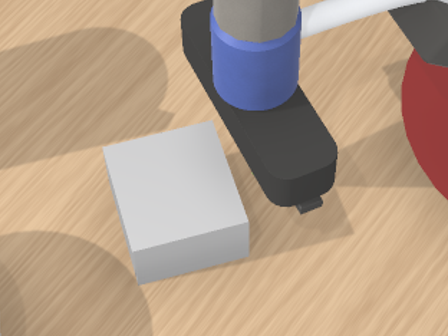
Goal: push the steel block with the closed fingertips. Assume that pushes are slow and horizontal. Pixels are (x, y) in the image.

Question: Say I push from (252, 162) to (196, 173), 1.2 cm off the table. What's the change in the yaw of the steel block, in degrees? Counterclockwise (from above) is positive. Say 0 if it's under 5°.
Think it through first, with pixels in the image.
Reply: In the image, it goes mostly left.
The center of mass is at (175, 201). Projected to the push's height, it's at (176, 208).
The push's line passes above the center of mass.
Pushing left, above the center of mass, turns it counterclockwise.
Answer: 13
